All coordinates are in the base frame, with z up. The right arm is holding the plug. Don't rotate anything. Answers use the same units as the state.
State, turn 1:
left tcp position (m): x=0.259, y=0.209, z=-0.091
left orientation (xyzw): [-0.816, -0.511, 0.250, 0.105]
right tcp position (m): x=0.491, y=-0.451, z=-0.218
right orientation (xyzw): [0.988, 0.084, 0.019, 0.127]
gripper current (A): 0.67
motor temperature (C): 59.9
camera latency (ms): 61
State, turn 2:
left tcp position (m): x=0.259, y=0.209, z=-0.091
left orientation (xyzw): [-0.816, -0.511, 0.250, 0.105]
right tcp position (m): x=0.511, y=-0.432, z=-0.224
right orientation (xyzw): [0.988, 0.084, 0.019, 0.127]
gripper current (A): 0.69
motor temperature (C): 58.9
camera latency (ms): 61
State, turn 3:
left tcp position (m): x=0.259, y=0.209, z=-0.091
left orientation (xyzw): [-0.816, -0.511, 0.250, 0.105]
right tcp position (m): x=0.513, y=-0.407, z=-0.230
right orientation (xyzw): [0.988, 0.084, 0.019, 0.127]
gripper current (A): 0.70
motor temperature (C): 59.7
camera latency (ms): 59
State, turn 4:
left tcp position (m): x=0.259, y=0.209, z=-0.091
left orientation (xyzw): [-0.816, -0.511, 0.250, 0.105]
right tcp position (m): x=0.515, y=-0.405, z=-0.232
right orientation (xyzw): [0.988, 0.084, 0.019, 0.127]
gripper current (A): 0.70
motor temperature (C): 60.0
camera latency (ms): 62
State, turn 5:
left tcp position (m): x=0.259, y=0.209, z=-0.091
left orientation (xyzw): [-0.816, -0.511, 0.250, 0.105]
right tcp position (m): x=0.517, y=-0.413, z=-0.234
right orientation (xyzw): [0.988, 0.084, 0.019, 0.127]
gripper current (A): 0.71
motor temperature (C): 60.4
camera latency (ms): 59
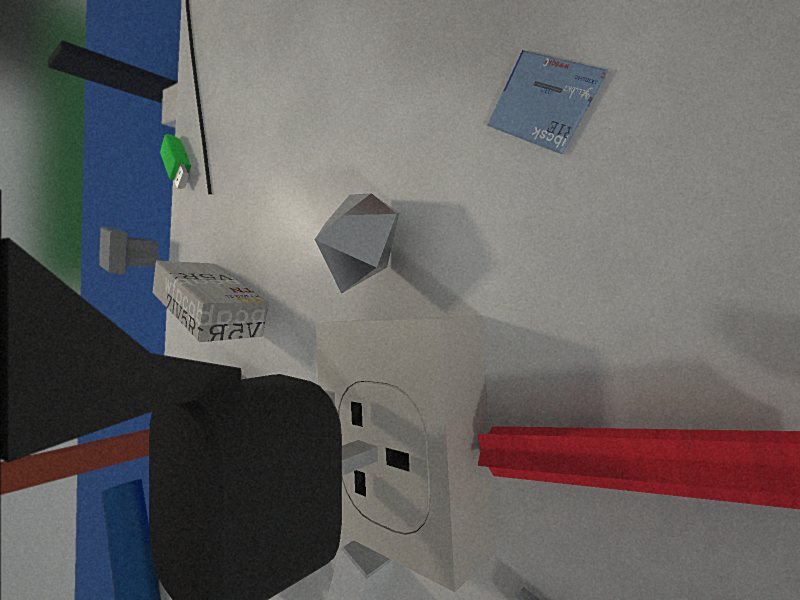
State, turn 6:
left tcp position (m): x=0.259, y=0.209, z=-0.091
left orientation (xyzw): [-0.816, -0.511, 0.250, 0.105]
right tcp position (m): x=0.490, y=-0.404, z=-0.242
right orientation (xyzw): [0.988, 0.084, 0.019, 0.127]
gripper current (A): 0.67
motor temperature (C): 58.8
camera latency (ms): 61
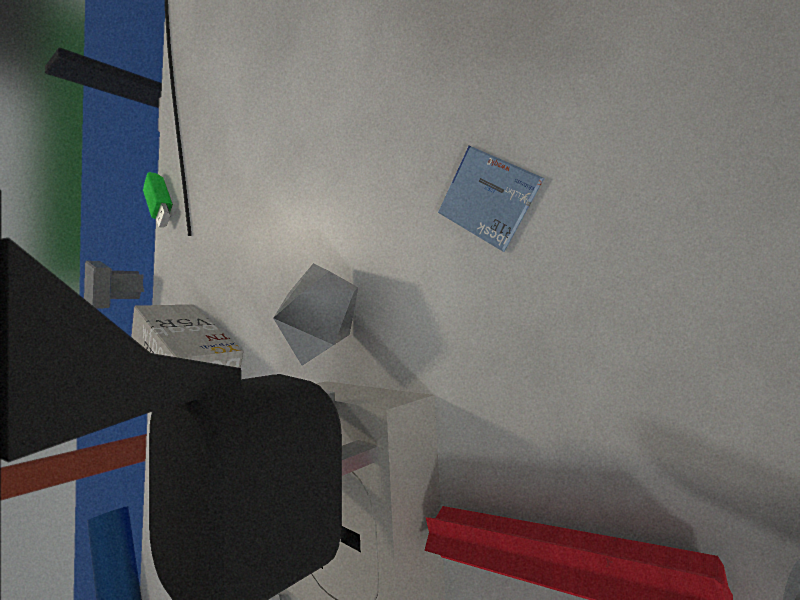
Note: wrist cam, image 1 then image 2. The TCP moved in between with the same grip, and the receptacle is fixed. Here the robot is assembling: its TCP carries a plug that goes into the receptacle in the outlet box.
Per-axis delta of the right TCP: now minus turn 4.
x=-0.025, y=0.001, z=-0.010
